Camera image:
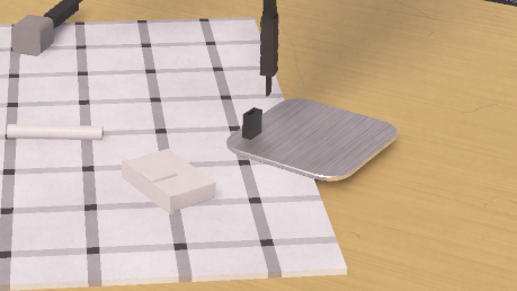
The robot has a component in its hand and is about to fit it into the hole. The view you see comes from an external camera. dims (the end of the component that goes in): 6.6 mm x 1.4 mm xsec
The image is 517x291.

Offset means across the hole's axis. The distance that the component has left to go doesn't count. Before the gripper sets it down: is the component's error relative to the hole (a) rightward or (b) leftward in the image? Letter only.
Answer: a

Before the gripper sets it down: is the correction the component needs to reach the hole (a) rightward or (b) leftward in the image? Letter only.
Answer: b

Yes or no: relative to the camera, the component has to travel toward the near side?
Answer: No
